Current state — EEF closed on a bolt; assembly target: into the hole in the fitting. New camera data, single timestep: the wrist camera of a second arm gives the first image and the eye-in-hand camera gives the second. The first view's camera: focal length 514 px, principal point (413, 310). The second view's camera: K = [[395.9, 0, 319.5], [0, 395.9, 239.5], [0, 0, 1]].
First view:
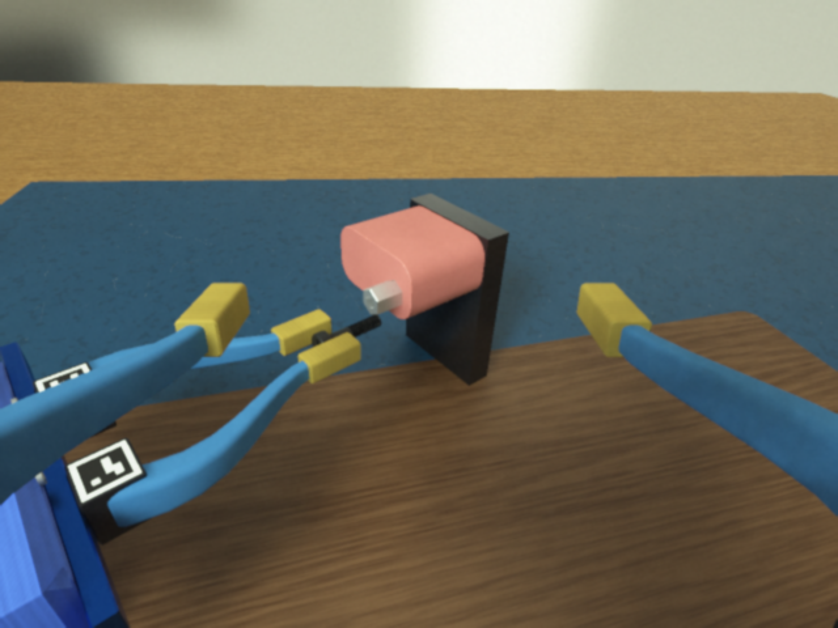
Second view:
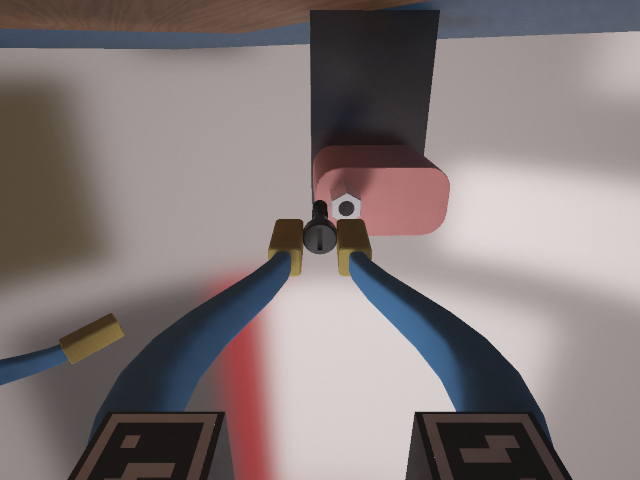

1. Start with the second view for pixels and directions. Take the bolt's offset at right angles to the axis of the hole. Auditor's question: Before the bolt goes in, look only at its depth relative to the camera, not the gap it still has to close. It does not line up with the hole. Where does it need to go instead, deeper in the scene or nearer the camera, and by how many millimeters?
Deeper in the scene, 4.5 mm
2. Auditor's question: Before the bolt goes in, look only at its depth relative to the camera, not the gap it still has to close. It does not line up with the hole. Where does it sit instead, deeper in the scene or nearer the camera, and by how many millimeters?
Nearer the camera, 4.5 mm
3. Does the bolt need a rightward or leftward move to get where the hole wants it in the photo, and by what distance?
Rightward, 10.2 mm
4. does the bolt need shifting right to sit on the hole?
yes
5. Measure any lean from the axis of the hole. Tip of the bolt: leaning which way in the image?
Right
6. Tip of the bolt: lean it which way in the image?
Left
